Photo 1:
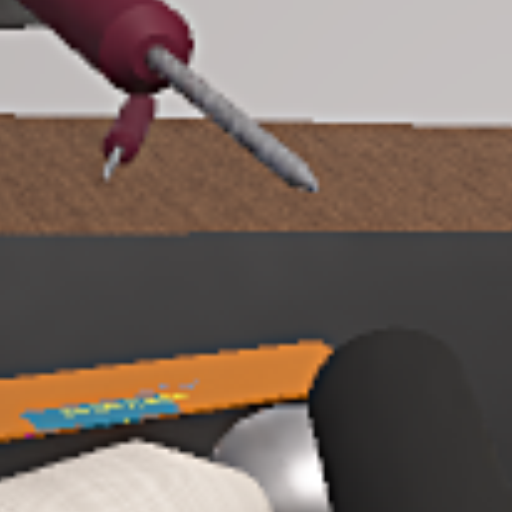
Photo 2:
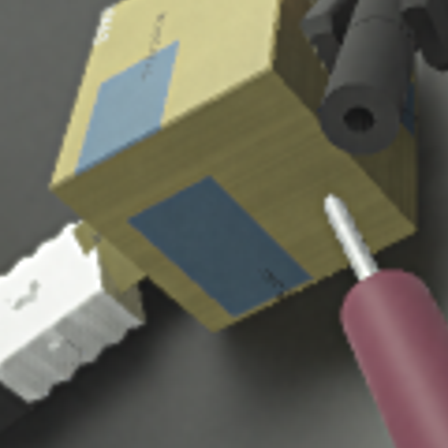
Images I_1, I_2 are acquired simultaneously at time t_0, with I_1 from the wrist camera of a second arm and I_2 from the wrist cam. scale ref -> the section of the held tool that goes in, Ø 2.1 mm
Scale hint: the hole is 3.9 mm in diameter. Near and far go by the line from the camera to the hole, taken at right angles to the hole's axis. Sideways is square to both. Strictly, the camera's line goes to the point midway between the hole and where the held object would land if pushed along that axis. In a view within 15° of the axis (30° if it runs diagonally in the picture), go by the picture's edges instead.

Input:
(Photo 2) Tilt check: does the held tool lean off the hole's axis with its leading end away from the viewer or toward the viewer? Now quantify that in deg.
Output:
14° away
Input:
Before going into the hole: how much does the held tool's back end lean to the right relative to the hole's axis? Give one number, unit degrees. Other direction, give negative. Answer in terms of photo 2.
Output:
15
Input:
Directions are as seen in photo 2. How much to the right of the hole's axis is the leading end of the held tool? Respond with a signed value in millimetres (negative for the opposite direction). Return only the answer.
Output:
-0.7
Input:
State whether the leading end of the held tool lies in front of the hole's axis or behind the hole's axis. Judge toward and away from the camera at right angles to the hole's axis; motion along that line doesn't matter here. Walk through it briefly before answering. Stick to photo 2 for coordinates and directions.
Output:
Photo 2: leading end at (329, 196), hole at (359, 119)
Photo 1: leading end at (317, 191), hole at (389, 397)
Let g be the gap along the axis, d the offset away from photo 2's camera, and s the offset to the right in photo 2
s ≈ -0.7 mm
In photo 2 it looks 9.2 mm out along the axis: 0.46 g + 0.89 d = 9.2
In photo 1 it looks 16.3 mm out along the axis: 0.56 g - 0.73 d - 0.39 s = 16.3
Solving: g = 25.1 mm, d = -2.7 mm
So: in front
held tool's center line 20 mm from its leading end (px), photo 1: (202, 96)
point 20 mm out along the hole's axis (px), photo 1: (345, 251)
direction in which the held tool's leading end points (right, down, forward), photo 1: [0.59, 0.44, -0.68]
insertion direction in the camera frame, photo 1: [0.26, 0.49, -0.83]
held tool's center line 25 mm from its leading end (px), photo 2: (374, 285)
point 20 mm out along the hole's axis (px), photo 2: (336, 196)
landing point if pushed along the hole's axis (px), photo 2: (359, 100)
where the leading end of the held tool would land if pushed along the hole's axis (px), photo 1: (368, 365)
